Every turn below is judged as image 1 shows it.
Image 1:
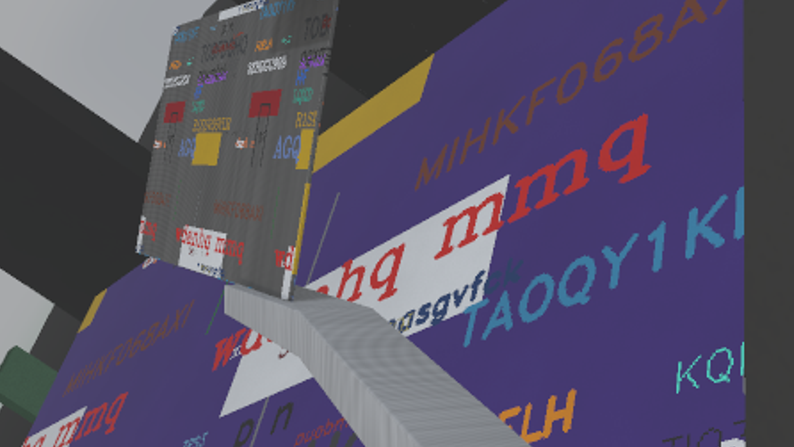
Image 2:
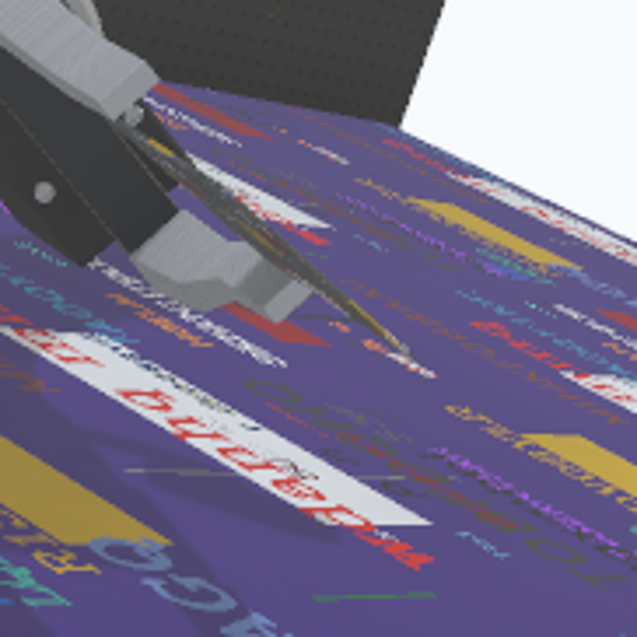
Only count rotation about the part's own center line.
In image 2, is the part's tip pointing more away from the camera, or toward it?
Toward
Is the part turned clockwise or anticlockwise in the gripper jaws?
Clockwise
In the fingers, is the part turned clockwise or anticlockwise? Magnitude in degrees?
Clockwise, 9.5 degrees
